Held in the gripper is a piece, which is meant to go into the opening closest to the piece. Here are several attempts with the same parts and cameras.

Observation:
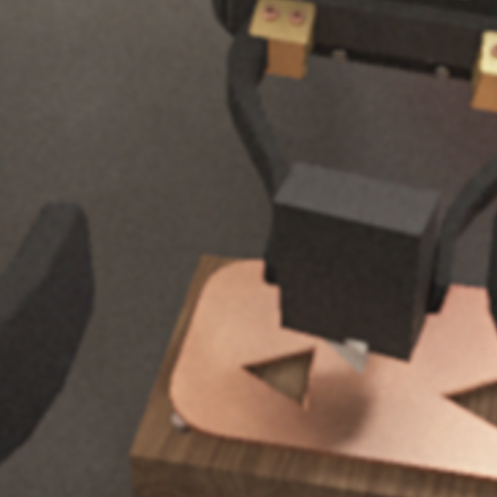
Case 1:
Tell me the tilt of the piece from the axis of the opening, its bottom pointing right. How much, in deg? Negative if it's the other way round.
4
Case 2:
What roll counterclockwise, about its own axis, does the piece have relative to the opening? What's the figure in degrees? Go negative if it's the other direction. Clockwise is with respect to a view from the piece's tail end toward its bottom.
-13
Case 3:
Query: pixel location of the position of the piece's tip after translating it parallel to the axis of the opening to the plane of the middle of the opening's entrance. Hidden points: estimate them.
(348, 377)

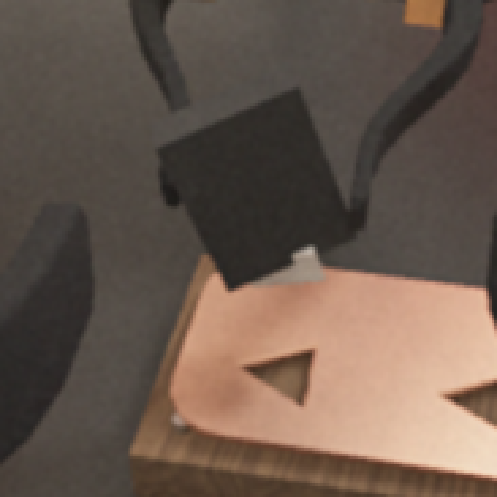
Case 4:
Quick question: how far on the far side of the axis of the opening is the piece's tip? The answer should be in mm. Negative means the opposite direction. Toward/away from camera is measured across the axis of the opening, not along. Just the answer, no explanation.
6.5
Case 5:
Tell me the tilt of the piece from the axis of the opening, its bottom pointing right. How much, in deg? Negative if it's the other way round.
23
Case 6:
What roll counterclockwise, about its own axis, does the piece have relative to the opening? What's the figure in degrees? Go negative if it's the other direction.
21
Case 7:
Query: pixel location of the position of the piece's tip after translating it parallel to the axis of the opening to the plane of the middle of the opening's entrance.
(290, 355)

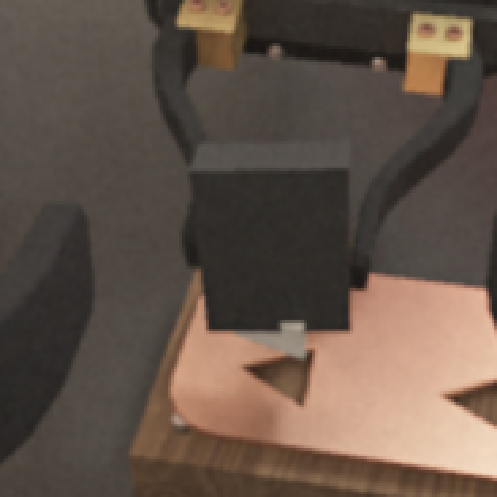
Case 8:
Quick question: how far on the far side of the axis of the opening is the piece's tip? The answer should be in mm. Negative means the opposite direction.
-9.6
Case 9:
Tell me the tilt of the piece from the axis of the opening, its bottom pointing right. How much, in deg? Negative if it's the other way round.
6
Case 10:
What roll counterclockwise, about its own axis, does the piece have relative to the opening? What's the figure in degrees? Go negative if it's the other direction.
5
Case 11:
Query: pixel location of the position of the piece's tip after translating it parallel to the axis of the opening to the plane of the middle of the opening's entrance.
(279, 396)

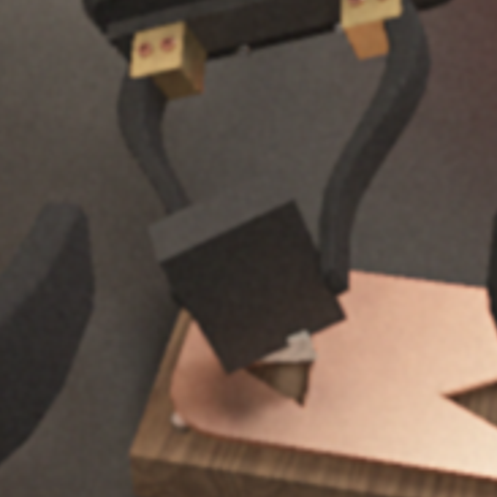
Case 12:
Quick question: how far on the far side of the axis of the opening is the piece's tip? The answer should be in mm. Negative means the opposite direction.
2.9
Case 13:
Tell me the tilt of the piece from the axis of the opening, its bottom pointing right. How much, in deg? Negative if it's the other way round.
22
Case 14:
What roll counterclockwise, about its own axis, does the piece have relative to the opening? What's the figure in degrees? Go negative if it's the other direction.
25
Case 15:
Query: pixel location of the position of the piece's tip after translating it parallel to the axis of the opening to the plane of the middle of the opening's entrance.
(286, 364)

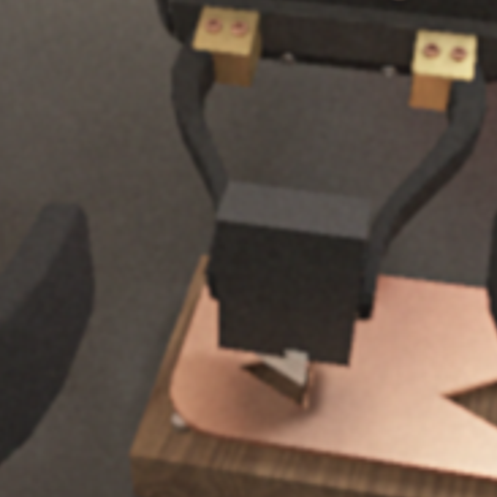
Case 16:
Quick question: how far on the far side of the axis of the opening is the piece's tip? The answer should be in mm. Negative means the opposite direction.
0.0
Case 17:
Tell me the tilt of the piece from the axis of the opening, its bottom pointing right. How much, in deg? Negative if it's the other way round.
0
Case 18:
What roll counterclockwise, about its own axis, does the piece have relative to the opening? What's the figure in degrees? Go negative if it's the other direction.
0
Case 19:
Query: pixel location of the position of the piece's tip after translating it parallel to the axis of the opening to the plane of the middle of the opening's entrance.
(285, 371)
